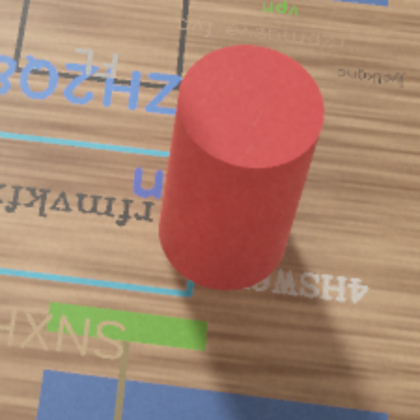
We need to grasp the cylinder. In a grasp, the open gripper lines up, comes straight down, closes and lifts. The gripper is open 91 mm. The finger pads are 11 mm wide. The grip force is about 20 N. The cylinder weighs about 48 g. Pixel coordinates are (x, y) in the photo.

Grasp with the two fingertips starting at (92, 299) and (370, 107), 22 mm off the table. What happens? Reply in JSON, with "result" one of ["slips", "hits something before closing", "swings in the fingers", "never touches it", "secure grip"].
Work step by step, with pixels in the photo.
Way in: clear.
The fingers overlap it by 39 mm from their tips.
Width at the pads: 32 mm
Once gripped, the pads press on it about 10° from head-on.
Weight: about 48 g
Center of mass: (235, 172), 3 mm horizontally from the middle of where it's gripped
The pads can hold that.
Answer: {"result": "secure grip"}
